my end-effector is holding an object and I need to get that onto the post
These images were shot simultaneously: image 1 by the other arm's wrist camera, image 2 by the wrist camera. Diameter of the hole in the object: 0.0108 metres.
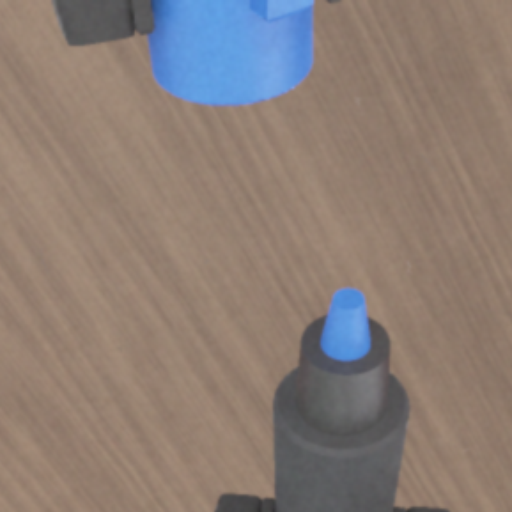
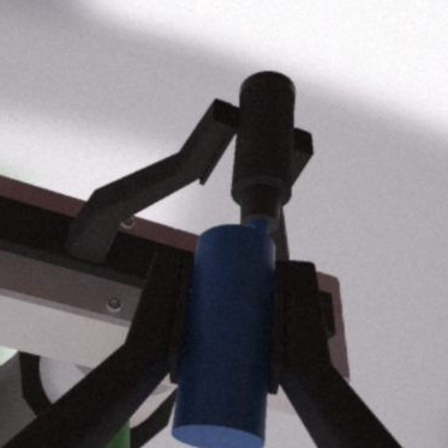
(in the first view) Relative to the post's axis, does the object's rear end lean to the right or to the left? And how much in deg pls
1° left
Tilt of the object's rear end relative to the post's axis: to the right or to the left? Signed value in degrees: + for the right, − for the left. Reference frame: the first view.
-1
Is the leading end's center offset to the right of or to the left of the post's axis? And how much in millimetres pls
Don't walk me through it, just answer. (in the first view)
10.7 mm left
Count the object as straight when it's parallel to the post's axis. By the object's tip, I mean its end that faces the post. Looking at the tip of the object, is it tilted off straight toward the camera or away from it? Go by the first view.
Toward
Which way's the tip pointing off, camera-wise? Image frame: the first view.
Toward the camera.
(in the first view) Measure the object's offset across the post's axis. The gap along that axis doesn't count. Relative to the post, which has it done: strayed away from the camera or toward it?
away
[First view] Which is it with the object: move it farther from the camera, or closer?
Move it closer to the camera, 17.1 mm.
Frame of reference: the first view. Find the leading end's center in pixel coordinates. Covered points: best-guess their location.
(232, 65)
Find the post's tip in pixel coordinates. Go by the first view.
(348, 298)
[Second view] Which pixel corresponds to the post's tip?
(257, 244)
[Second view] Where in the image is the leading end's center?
(235, 245)
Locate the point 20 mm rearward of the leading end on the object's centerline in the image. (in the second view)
(226, 342)
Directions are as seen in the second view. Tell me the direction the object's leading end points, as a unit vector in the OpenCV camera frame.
[0.14, -0.85, 0.51]
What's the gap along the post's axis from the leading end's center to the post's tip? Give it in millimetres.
12.7 mm
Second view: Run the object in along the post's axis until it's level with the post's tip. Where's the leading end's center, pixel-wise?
(240, 191)
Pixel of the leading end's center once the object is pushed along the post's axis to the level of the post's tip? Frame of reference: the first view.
(239, 188)
